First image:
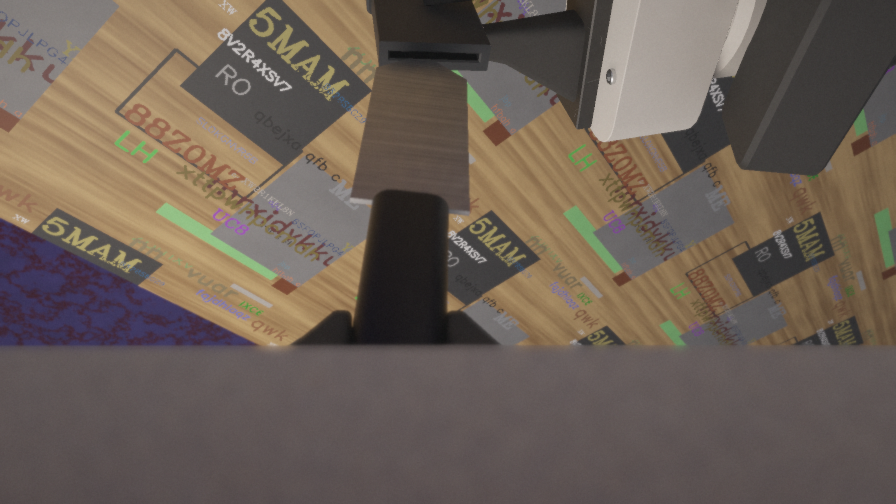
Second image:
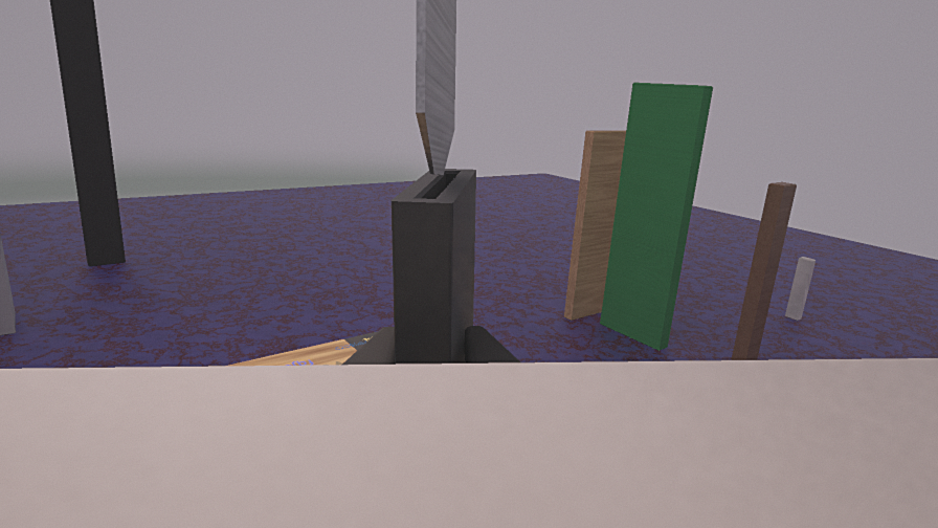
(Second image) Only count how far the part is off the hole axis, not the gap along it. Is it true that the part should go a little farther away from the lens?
No

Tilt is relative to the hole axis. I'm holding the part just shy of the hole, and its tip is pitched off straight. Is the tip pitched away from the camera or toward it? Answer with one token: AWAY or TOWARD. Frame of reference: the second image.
TOWARD

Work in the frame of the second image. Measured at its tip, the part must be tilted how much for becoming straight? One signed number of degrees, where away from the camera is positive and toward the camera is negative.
+9°

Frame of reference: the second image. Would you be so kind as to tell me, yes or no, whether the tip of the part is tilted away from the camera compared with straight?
No
